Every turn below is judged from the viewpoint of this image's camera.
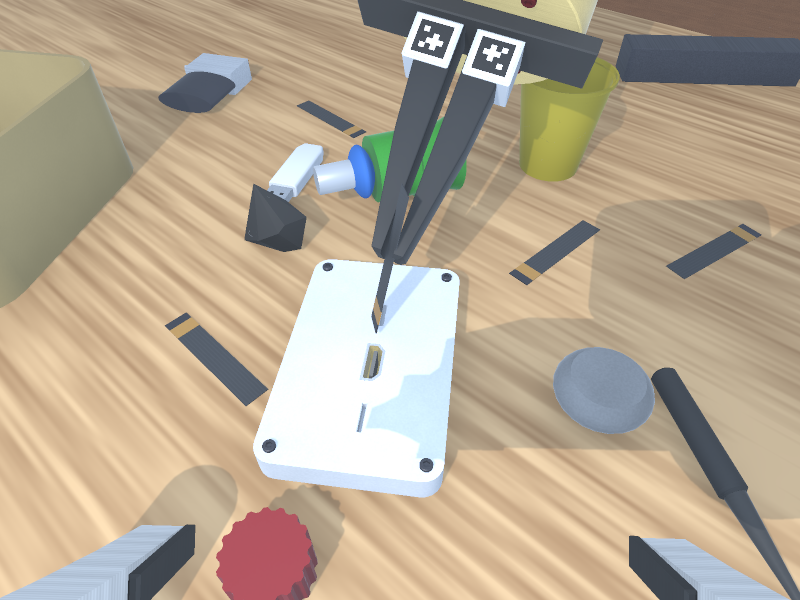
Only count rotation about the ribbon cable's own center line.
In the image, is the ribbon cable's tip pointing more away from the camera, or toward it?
Away
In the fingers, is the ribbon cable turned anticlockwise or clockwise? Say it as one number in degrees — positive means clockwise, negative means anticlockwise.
-29
